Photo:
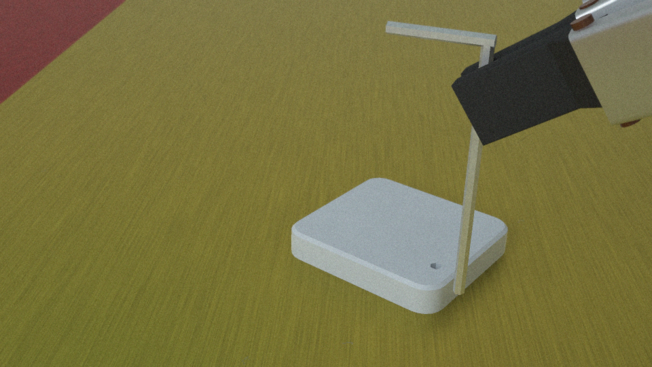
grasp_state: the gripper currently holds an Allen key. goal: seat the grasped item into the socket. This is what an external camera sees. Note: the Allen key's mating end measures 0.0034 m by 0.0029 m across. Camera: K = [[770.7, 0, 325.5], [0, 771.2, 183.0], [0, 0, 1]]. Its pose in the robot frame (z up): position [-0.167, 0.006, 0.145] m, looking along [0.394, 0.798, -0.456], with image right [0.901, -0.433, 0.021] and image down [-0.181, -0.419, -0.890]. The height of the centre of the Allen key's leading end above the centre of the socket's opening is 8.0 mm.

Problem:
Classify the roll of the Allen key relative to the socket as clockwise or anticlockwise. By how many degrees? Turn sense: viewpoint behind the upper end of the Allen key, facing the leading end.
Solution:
Hard to tell from this view: somewhere between 10 degrees anticlockwise and 49 degrees anticlockwise. I'd look again from closer, or from another side.

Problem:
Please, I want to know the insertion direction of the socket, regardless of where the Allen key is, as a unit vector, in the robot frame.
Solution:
[0.00, 0.00, -1.00]

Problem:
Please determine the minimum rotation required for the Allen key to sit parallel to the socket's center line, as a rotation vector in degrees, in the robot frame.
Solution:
[0, 0, 0]

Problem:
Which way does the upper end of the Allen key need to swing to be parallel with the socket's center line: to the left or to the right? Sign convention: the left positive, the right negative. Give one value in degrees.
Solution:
0

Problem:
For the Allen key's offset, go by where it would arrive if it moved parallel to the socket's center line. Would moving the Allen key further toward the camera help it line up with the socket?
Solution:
No

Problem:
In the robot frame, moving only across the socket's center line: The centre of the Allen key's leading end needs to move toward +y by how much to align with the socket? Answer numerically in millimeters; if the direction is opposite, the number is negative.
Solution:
24.2

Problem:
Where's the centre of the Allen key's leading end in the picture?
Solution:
(458, 292)

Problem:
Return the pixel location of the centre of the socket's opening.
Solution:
(436, 266)

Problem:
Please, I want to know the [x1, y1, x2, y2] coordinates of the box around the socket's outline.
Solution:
[430, 262, 441, 269]

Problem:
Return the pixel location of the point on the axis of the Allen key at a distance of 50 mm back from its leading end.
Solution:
(477, 130)

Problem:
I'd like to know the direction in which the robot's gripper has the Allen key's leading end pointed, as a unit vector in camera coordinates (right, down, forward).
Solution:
[-0.02, 0.89, 0.46]

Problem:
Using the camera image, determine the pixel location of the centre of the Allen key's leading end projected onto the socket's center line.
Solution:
(438, 244)

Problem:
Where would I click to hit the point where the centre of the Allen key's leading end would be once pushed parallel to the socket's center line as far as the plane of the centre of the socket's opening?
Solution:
(455, 315)

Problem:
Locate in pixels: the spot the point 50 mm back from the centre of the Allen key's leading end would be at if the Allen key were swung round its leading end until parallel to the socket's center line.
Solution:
(477, 130)

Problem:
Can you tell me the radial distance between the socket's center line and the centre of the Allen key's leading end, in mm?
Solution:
25.8 mm
